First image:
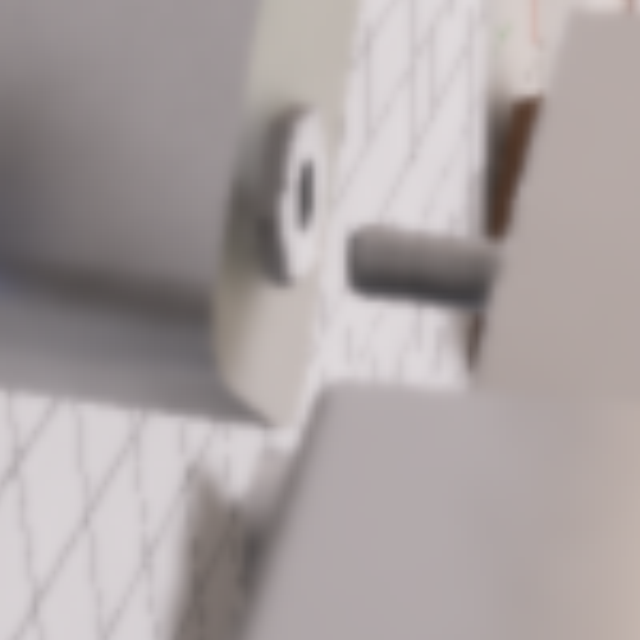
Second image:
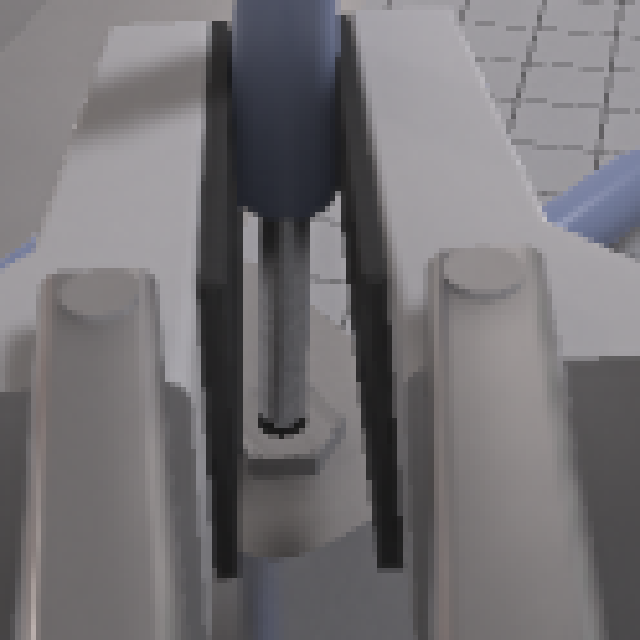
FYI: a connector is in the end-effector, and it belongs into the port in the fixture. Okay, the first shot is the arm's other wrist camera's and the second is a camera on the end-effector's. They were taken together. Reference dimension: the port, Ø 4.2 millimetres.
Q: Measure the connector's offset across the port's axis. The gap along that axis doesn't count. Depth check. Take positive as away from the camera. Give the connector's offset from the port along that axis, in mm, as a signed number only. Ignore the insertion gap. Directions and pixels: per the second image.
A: -4
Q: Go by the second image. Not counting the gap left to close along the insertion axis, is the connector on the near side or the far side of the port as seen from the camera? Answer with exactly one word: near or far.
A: near
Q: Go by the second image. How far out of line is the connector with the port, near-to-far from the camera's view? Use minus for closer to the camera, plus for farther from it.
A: -4 mm
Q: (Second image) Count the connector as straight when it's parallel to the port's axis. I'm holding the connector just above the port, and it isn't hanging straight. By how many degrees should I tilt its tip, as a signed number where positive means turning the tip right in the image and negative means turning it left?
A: 3°
